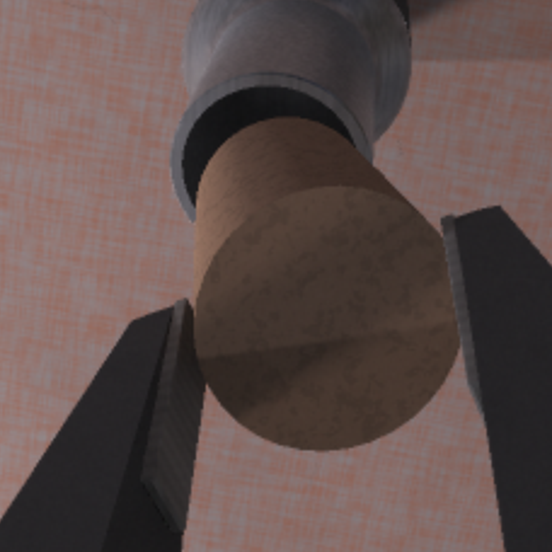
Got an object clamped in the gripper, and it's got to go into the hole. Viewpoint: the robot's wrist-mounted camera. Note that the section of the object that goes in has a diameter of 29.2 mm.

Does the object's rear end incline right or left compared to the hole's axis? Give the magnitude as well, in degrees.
9.7° right

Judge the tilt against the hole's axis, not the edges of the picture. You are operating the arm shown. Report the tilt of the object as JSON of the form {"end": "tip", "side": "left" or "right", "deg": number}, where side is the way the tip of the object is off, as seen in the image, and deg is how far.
{"end": "tip", "side": "left", "deg": 9.7}

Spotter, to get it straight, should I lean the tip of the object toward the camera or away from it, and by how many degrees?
Toward the camera, 11.3°

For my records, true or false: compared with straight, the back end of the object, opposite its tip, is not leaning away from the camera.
True

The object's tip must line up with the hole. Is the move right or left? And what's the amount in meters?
0.0035 m left

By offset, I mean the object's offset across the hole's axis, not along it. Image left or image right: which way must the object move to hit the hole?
Image left

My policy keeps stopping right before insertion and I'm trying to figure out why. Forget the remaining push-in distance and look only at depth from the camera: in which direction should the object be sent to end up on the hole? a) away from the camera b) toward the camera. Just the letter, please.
a

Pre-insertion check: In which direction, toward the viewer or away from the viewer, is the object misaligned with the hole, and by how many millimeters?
Toward the viewer, 2.1 mm
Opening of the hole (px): (270, 169)
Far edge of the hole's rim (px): (253, 247)
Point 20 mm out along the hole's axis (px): (256, 225)
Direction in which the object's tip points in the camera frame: [-0.16, -0.11, 0.98]
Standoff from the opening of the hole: 0.0154 m
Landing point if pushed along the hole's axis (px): (293, 162)
